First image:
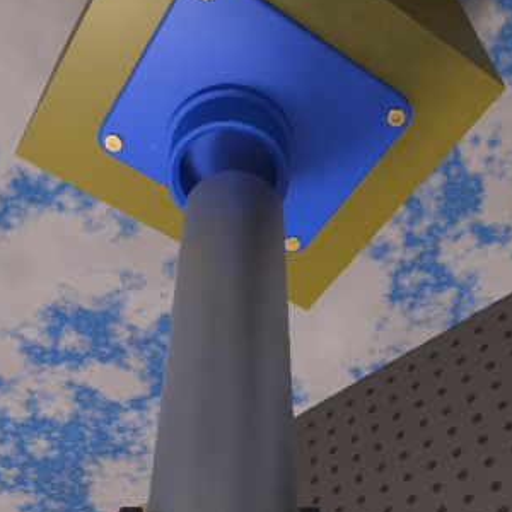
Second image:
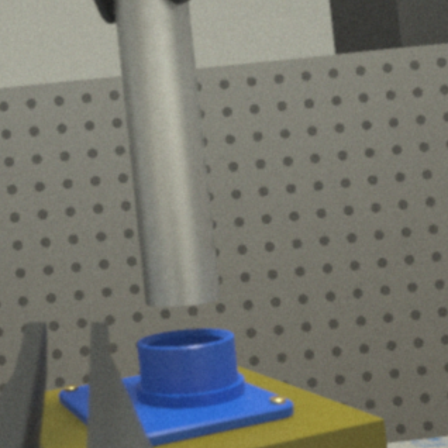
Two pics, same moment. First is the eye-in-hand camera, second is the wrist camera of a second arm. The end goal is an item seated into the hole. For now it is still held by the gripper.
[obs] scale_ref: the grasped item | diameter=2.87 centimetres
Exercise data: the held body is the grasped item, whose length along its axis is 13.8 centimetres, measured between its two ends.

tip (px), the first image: (233, 215)
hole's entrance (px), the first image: (228, 179)
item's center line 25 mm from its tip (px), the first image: (232, 265)
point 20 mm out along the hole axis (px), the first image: (226, 215)
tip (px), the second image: (182, 300)
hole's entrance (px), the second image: (184, 337)
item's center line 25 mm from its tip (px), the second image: (175, 235)
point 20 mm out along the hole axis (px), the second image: (179, 284)
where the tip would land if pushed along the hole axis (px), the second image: (186, 335)
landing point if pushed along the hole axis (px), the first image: (234, 191)
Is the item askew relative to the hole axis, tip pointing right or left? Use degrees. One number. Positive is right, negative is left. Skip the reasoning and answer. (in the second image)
0
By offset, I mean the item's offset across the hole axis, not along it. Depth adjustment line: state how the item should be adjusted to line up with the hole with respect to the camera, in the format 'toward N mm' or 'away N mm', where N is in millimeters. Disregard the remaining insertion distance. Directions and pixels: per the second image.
toward 4.5 mm
